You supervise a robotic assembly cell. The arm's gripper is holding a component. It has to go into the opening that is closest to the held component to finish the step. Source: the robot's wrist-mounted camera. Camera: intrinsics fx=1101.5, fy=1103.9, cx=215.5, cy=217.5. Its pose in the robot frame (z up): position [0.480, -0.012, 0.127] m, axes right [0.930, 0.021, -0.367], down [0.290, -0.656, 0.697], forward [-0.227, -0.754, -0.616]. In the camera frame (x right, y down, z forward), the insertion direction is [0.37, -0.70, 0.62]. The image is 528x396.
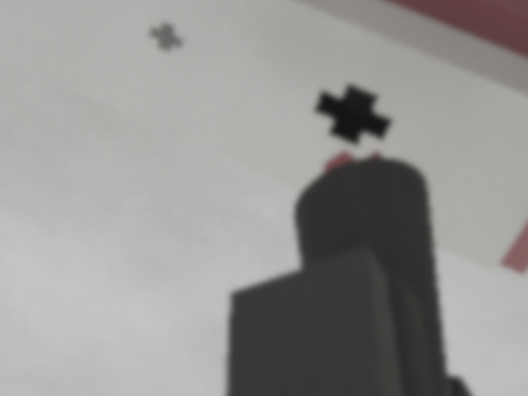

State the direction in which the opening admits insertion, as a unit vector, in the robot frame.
[0.00, 0.00, -1.00]

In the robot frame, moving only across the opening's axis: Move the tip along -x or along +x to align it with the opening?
-x

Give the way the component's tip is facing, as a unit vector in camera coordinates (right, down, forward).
[0.00, -0.72, 0.69]

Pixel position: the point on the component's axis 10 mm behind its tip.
(364, 235)

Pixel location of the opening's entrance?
(352, 115)

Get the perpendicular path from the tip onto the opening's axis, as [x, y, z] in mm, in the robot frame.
[-3.3, 0.4, 0.0]

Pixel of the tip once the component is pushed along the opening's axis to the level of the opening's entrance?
(377, 125)

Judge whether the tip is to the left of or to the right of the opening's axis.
right

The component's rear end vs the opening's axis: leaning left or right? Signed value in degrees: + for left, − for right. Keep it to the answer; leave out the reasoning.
-20.5

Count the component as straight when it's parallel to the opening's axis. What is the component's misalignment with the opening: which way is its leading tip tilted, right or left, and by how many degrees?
Left, 20.5 degrees

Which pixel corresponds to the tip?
(356, 174)

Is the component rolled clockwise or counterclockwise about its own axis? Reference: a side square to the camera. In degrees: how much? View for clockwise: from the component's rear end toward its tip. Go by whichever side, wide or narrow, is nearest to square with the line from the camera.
31.3° counterclockwise

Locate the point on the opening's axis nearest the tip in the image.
(330, 164)
